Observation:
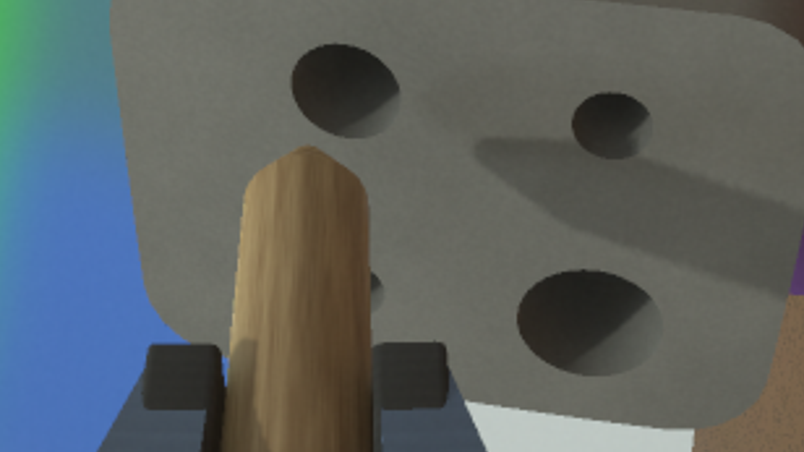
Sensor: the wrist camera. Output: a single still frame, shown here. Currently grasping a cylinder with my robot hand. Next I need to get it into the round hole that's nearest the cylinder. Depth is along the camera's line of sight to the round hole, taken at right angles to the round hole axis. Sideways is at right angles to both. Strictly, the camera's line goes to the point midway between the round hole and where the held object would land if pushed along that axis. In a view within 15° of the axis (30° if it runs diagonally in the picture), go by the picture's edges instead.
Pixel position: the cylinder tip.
[307, 159]

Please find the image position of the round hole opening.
[345, 92]

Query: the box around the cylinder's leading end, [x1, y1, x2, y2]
[289, 145, 325, 173]

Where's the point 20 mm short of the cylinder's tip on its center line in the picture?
[303, 275]

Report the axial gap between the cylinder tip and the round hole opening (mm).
14.1

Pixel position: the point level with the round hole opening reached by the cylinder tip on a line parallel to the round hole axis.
[340, 93]

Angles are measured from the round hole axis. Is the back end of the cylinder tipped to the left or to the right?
right

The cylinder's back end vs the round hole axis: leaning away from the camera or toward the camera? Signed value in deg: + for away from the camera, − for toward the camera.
-6
